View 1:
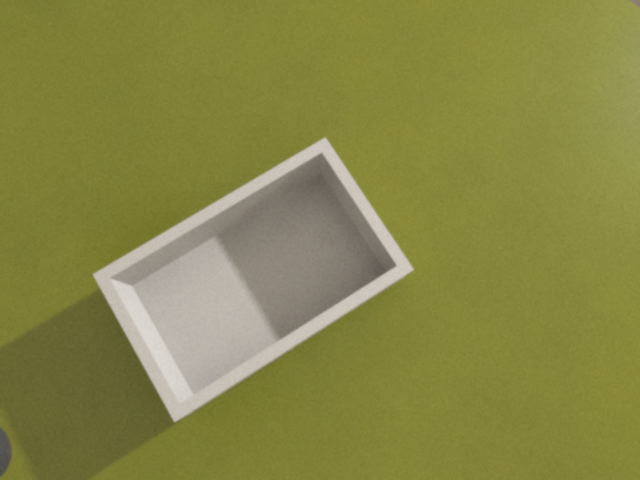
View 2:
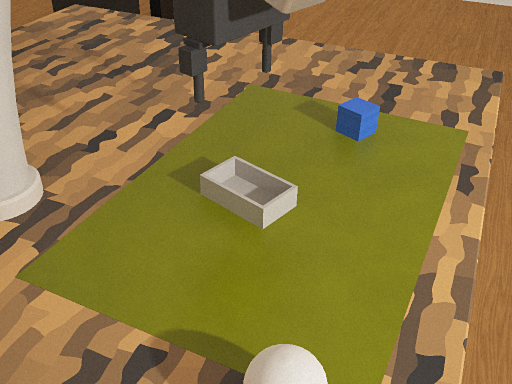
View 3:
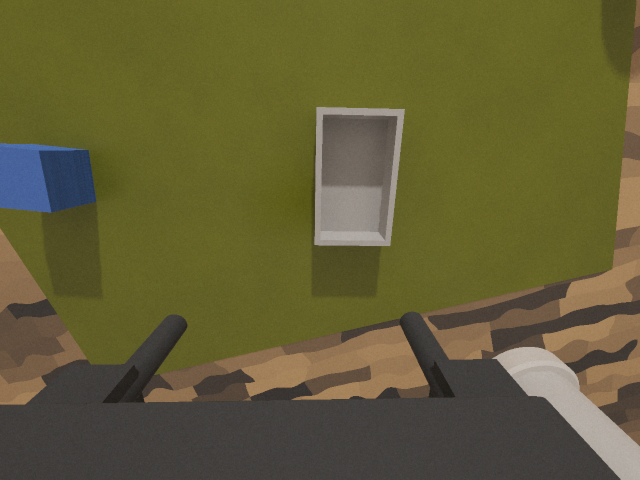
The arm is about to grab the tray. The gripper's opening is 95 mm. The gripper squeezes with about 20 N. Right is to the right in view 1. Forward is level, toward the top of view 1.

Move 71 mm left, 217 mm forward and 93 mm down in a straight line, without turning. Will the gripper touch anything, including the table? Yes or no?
Yes
